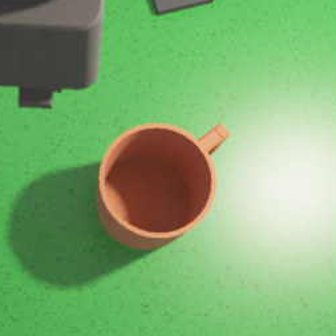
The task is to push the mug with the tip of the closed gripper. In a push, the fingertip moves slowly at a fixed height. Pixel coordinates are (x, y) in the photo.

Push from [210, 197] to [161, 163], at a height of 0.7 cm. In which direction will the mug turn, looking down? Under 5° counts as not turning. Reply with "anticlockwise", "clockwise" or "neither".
anticlockwise
